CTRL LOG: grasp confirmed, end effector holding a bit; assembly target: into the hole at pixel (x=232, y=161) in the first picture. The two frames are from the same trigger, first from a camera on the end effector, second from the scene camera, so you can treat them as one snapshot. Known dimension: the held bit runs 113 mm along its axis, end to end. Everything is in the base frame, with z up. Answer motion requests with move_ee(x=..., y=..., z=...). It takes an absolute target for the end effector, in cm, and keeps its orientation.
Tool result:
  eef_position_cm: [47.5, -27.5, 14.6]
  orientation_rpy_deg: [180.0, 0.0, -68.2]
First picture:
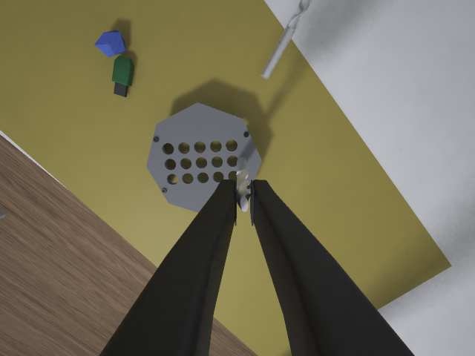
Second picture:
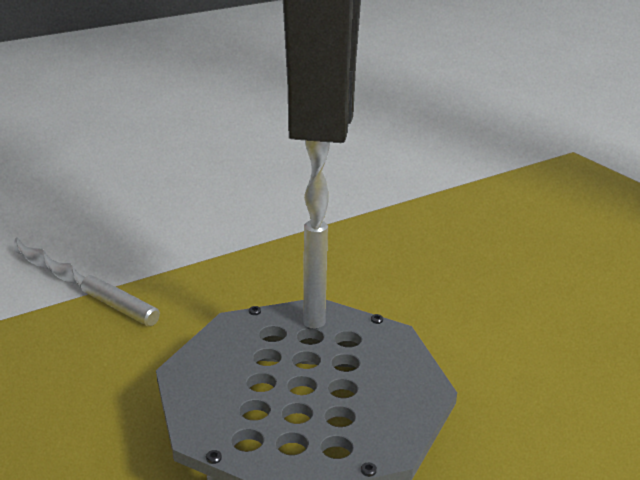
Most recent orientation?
[180.0, 0.0, -68.2]
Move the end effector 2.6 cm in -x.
move_ee(x=44.9, y=-27.5, z=14.6)
